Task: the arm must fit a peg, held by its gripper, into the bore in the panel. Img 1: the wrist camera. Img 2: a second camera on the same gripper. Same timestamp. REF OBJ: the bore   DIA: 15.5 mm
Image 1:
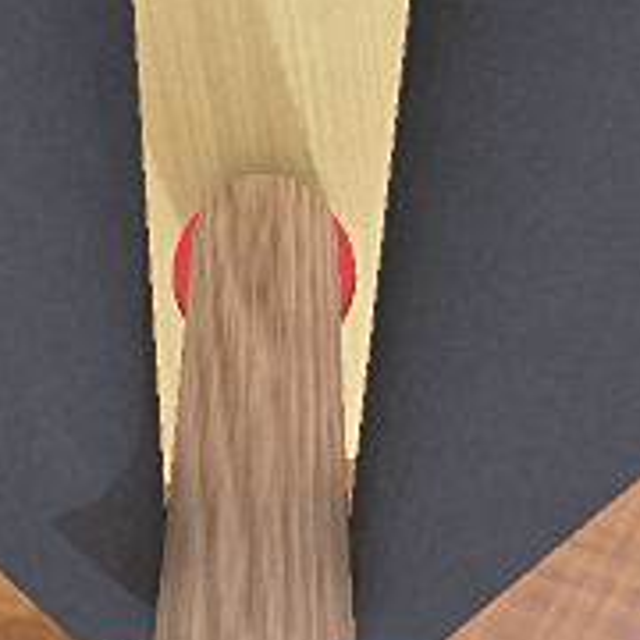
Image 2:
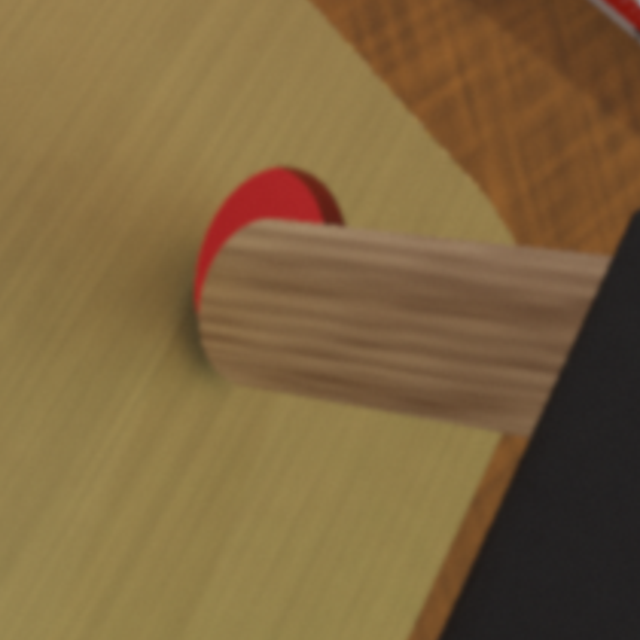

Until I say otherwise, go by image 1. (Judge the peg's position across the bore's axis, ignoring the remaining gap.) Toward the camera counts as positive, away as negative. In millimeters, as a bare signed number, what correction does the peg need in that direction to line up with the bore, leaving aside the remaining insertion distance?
-2.9
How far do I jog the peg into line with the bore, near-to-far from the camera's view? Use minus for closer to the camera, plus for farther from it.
+2.9 mm
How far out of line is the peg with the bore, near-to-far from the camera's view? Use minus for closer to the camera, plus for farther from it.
-2.9 mm
